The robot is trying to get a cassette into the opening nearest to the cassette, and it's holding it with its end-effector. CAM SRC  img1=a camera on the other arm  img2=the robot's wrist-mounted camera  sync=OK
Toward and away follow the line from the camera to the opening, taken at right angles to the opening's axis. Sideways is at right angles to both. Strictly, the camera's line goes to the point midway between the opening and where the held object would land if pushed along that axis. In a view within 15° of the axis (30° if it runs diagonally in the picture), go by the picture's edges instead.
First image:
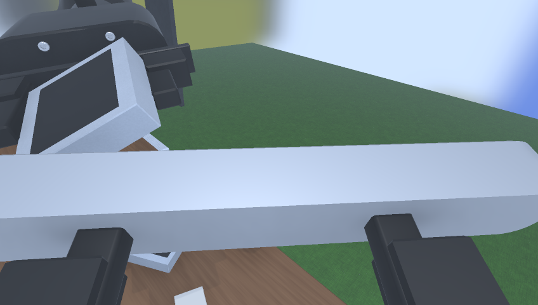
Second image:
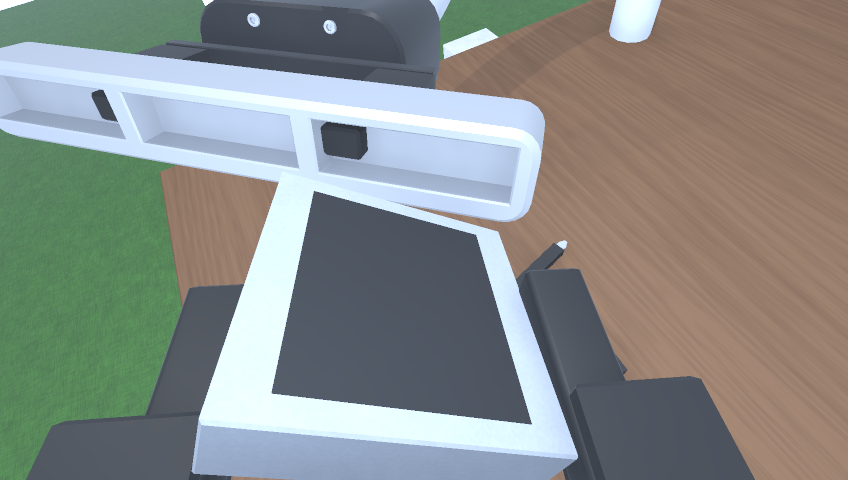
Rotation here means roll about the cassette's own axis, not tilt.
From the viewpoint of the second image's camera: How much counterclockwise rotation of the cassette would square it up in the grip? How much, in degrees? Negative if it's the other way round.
+21

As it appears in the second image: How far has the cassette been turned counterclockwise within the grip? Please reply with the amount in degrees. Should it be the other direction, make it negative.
-21

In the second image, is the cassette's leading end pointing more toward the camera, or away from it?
away

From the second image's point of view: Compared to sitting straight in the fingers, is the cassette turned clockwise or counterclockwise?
clockwise

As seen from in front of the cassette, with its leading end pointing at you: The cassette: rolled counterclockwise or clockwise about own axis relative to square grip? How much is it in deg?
21° counterclockwise
